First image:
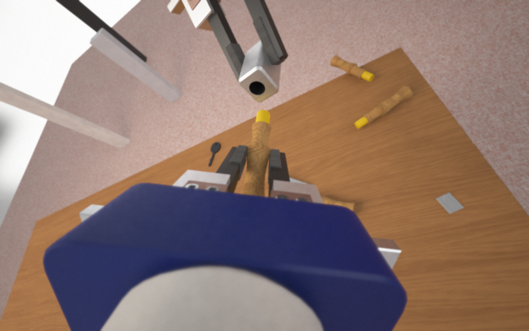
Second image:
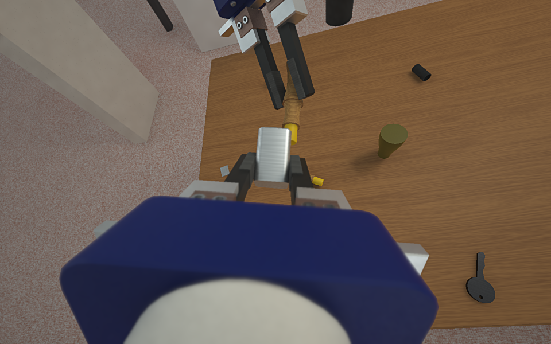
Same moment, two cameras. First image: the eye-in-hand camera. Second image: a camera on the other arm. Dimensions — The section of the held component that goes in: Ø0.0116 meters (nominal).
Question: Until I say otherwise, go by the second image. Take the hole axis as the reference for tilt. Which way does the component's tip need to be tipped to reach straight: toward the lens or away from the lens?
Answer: Away from the lens, by 2°.

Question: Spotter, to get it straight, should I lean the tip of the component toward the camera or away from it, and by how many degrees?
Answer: Away from the camera, 2°

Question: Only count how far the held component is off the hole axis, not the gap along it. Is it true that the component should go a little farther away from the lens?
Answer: No

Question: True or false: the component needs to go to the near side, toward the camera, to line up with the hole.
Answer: True

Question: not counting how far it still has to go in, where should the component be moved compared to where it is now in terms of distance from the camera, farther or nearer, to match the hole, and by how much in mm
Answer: nearer, 22 mm

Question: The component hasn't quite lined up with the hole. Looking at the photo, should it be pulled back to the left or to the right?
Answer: It should be pulled back to the left.

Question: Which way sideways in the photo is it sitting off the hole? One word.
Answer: right

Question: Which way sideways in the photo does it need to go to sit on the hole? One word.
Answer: left
